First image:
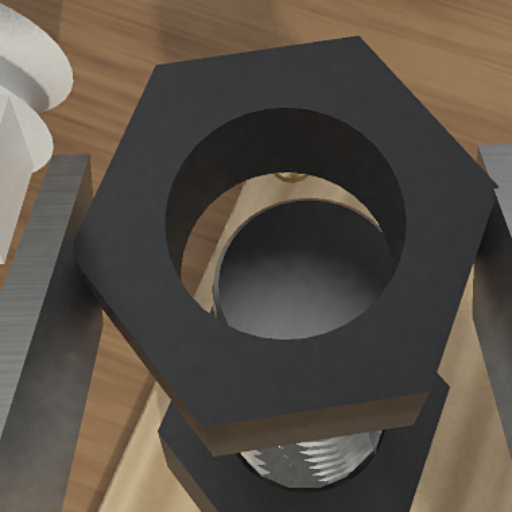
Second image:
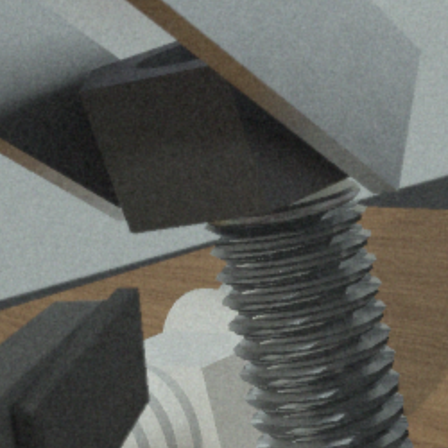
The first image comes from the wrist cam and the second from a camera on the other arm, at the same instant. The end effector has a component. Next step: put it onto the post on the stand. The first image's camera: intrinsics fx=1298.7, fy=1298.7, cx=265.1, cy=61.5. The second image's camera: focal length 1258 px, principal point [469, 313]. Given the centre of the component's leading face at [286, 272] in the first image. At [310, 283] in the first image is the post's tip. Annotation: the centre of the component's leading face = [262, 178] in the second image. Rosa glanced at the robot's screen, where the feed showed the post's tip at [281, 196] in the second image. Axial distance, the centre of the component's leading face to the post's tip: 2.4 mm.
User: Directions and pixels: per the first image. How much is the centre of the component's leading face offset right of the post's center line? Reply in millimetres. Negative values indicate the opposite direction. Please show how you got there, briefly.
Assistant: Lower end at [286, 272], post at [310, 283]
Gap along the axis ≈ 2.4 mm
Pushed straight on, it lands at [286, 282]
Its miss has a component of 23.9 px left
Scale that way ≈ 10.17 px/mm
Offset = 23.9 / 10.17 = 2.4 mm
=> -2.4
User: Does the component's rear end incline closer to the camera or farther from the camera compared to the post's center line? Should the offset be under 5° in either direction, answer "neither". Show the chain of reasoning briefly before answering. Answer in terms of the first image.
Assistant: If it were straight, the component would be seen about 23° from end-on
It's seen about 15° from end-on
Its rear end leans 23 - 15 = 8° closer to the camera, so its lower end points farther from the camera
=> closer
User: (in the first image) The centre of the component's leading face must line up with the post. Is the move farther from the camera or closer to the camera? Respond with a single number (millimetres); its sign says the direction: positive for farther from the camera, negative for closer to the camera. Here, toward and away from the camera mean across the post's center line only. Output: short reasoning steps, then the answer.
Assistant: The first image: lower end at [286, 272], post at [310, 283]
The second image: lower end at [262, 178], post at [281, 196]
Let g be the gap along the axis, d the offset away from the first image's camera, and s the offset to the right in the first image
s ≈ -2.3 mm
In the first image it looks 0.9 mm out along the axis: 0.38 g + 0.92 d + 0.02 s = 0.9
In the second image it looks 2.6 mm out along the axis: 0.99 g + 0.1 d - 0.09 s = 2.6
Solving: g = 2.4 mm, d = 0.0 mm
=> 0.0
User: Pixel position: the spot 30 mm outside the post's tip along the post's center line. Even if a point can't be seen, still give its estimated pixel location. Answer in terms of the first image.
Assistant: [316, 136]
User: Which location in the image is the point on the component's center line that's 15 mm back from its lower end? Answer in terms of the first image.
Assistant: [285, 226]
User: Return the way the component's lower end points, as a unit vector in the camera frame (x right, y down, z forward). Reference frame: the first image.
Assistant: [0.02, 0.41, 0.91]
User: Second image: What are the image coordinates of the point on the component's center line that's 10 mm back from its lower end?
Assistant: [237, 99]
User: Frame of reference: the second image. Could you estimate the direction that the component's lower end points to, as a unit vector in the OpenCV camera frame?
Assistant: [0.24, 0.90, 0.36]
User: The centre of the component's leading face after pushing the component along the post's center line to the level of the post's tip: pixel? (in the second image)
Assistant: [266, 197]
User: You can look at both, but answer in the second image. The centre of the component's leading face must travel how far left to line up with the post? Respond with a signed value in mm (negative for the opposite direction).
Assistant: -1.8
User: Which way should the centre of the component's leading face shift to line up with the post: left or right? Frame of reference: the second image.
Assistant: right
